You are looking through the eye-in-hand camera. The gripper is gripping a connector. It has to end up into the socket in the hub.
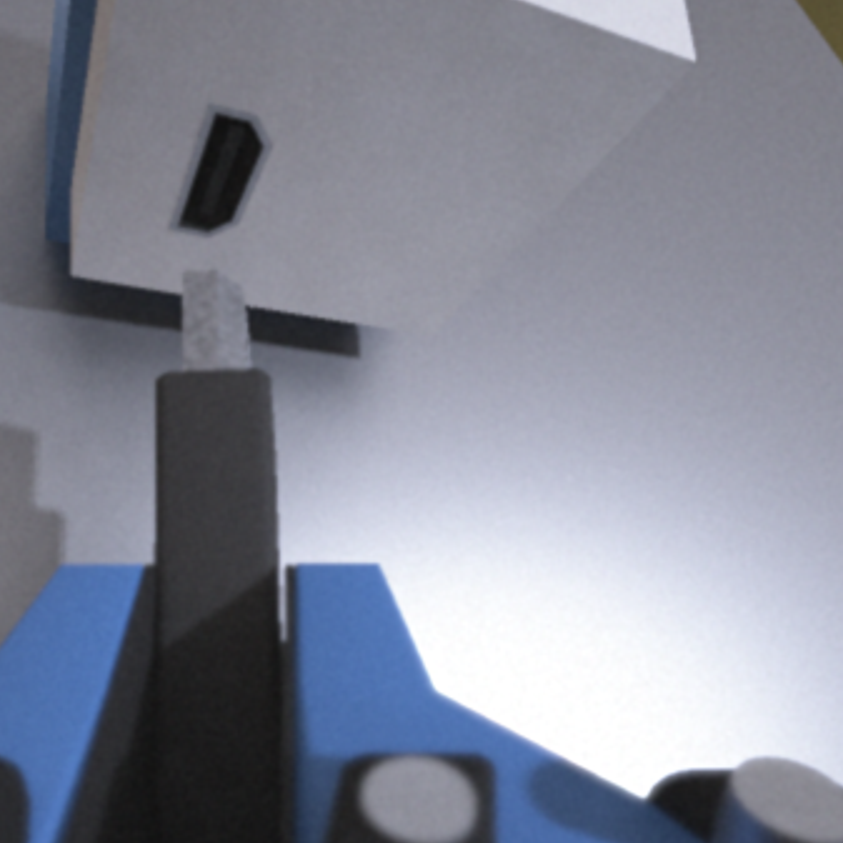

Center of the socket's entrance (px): [221, 180]
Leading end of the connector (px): [220, 322]
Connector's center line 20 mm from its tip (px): [224, 546]
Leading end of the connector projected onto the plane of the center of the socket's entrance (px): [213, 153]
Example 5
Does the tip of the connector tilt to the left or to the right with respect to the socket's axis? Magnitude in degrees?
1 degree right
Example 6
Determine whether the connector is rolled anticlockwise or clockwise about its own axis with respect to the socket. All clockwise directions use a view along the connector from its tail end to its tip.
Anticlockwise
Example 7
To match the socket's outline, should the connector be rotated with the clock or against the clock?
with
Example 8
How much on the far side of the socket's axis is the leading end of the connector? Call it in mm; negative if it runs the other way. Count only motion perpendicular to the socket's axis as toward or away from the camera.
-3
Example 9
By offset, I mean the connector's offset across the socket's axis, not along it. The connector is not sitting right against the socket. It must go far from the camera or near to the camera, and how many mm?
Far from the camera, by 3 mm.
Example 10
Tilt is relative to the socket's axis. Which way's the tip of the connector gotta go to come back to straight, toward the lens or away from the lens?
Toward
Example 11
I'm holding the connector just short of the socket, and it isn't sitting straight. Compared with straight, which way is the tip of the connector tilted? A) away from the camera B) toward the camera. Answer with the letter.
A
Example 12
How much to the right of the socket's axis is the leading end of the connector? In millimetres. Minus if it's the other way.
-1
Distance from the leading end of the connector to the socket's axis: 3 mm
